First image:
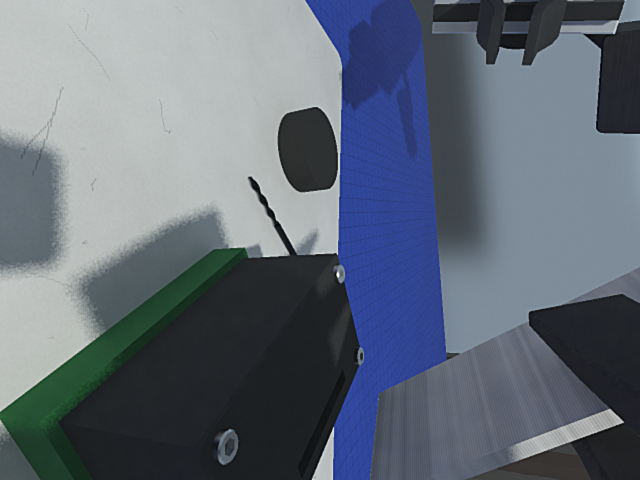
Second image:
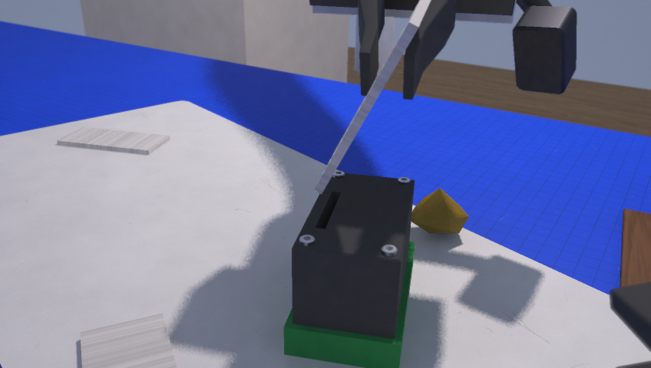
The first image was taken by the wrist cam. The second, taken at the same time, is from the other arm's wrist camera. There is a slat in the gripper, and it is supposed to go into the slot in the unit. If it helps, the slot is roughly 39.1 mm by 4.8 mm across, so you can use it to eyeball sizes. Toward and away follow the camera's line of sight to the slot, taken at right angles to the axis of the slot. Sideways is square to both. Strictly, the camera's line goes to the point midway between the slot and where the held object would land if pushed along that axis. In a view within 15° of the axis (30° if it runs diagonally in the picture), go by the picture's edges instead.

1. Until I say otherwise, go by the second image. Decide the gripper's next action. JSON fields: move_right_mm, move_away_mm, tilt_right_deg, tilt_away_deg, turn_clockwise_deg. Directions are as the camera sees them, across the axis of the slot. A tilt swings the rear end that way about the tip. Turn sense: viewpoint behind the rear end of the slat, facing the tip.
{"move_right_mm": 0.1, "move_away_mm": -5.8, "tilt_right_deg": -22, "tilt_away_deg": 18, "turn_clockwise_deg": -2}
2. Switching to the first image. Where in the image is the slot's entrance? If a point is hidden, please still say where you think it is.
(324, 417)
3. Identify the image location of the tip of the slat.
(377, 443)
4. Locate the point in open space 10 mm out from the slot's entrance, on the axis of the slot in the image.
(355, 421)
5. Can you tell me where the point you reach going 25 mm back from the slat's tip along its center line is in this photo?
(456, 409)
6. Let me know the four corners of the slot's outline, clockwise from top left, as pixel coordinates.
(342, 368), (345, 379), (301, 479), (297, 466)
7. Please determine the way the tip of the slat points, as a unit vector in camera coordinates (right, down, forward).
[-0.77, 0.53, 0.35]
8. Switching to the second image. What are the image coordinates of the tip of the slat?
(329, 169)
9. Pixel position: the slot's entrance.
(328, 208)
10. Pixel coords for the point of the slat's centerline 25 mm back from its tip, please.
(351, 131)
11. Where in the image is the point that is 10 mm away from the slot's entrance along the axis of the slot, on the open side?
(329, 190)
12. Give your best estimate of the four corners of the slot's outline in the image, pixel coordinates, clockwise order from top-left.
(332, 191), (341, 192), (325, 229), (314, 227)
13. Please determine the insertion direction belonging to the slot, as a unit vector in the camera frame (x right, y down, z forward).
[-0.01, 0.90, 0.43]
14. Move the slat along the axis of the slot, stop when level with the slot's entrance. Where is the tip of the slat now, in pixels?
(328, 203)
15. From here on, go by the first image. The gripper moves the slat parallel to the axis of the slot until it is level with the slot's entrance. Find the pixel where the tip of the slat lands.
(319, 434)
